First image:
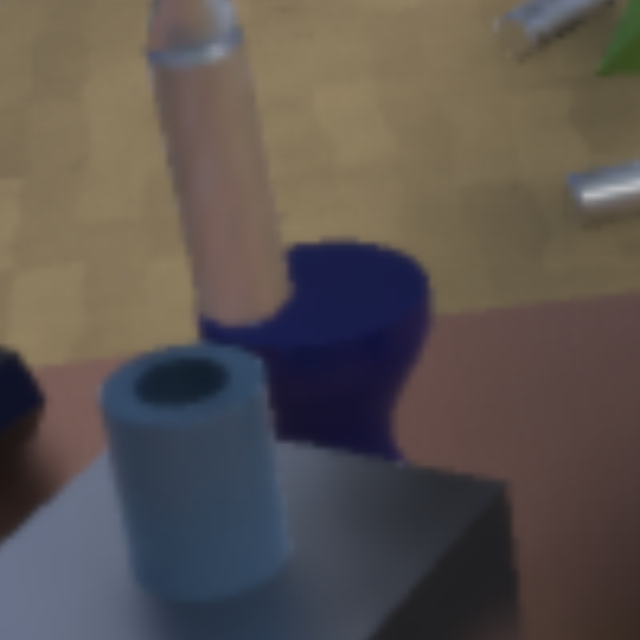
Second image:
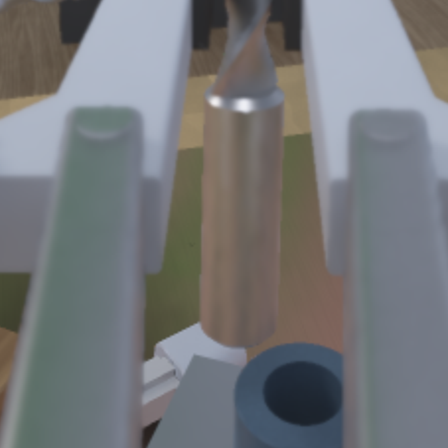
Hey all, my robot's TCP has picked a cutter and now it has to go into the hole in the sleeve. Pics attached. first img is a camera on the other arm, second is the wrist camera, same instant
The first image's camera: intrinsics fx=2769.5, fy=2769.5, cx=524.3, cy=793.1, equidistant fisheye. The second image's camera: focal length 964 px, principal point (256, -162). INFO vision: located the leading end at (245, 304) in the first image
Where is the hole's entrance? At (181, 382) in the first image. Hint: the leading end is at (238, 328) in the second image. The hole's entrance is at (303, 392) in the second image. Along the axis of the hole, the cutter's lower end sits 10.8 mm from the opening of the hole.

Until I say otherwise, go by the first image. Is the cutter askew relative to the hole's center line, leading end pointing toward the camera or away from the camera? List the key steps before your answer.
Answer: Leading end at (245, 304)
30 mm back along its center line: (203, 88)
If it were straight, that would be at (212, 76)
The difference has a component of 9.2 px toward the camera
At about 3.2 px/mm, that's 9.2 / 3.2 = 2.9 mm
Its top leans asin(2.9 / 30) = 6° that way, so its leading end points away from the camera
So: Away

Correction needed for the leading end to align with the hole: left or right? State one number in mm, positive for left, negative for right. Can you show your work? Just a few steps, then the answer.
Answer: Leading end at (245, 304), hole at (181, 382)
Gap along the axis ≈ 10.8 mm
Pushed straight in, it lands at (257, 382)
Its miss has a component of 75.0 px right
Scale that way ≈ 8.14 px/mm
Offset = 75.0 / 8.14 = 9.2 mm
So: 9.2

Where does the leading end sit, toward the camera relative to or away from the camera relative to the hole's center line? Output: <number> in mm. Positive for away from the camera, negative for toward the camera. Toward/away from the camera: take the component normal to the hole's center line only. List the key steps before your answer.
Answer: The first image: leading end at (245, 304), hole at (181, 382)
The second image: leading end at (238, 328), hole at (303, 392)
Let g be the gap along the axis, d the offset away from the first image's camera, and s the offset to the right in the first image
s ≈ 9.2 mm
In the first image it looks 7.9 mm out along the axis: 0.88 g + 0.47 d - 0.01 s = 7.9
In the second image it looks 7.6 mm out along the axis: 0.73 g - 0.64 d - 0.26 s = 7.6
Solving: g = 10.8 mm, d = -3.3 mm
So: -3.3
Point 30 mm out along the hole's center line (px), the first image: (145, 161)
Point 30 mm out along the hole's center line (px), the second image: (308, 216)
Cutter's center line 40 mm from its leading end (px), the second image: (245, 67)
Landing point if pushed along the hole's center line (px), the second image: (238, 389)
